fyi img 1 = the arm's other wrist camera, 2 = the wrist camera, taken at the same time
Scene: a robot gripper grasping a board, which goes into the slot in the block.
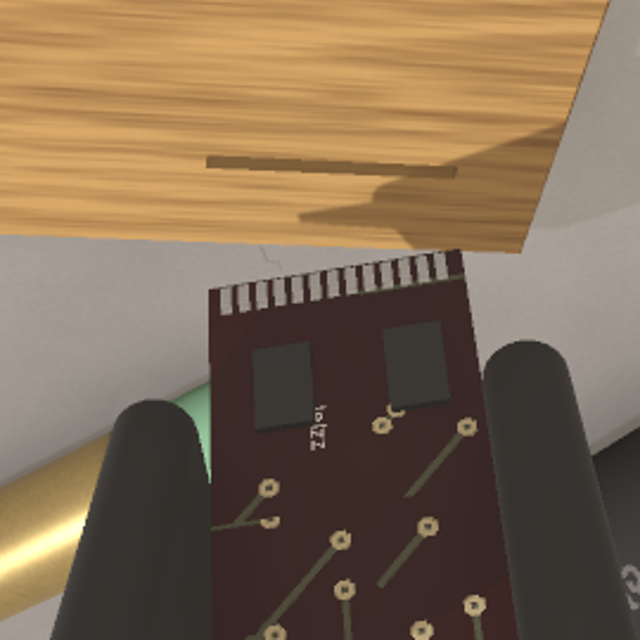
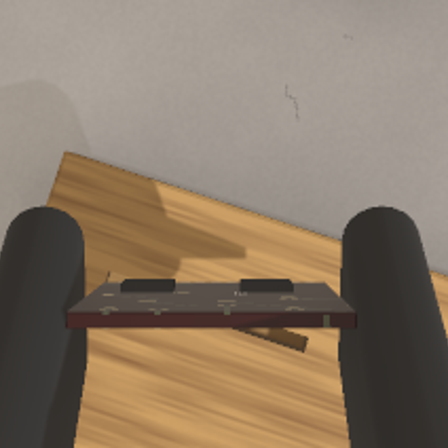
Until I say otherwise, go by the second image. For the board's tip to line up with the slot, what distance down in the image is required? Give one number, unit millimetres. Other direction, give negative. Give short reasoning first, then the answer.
Tip at (214, 287), slot at (206, 311)
Gap along the axis ≈ 11.9 mm
Pushed straight in, it lands at (215, 281)
Its miss has a component of 29.9 px up in the image
Scale that way ≈ 7.44 px/mm
Offset = 29.9 / 7.44 = 4.0 mm
Final answer: +4.0
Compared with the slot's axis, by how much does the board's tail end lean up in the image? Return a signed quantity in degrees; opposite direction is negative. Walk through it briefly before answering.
Tip at (214, 287)
30 mm back along its center line: (212, 307)
If it were straight, that would be at (212, 307)
The difference has a component of 0.0 px down in the image
At about 9.48 px/mm, that's 0.0 / 9.48 = 0.0 mm
Its tail end leans asin(0.0 / 30) = 0° that way
Final answer: 0
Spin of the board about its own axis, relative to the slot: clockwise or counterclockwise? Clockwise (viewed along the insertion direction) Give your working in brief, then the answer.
Across its tip, its midline runs from (105, 287) to (323, 287)
Matched to the slot, that would run from (110, 253) to (319, 322)
So it's rolled about 18° counterclockwise
Final answer: counterclockwise
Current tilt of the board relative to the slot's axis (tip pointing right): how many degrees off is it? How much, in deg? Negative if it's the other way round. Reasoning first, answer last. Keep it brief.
Tip at (214, 287)
30 mm back along its center line: (212, 307)
If it were straight, that would be at (212, 307)
The difference has a component of 0.0 px left
At about 9.19 px/mm, that's 0.0 / 9.19 = 0.0 mm
Its tail end leans asin(0.0 / 30) = 0° that way
Final answer: 0
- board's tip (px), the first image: (335, 271)
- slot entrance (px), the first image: (333, 167)
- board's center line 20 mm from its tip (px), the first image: (348, 426)
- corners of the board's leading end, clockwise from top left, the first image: (208, 288), (460, 247), (462, 255), (211, 296)
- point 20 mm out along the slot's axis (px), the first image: (345, 308)
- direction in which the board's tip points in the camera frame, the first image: [-0.08, -0.70, 0.71]
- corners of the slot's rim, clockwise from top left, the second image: (108, 270), (309, 337), (304, 353), (103, 286)
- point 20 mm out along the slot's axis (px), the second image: (203, 325)
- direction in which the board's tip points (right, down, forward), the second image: [0.00, 0.18, 0.98]
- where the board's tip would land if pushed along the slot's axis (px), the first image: (328, 191)
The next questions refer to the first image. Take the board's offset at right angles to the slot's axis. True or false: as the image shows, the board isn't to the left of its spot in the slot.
False
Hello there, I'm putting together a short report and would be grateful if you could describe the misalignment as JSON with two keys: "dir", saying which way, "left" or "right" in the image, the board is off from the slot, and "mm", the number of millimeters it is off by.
{"dir": "left", "mm": 0.8}
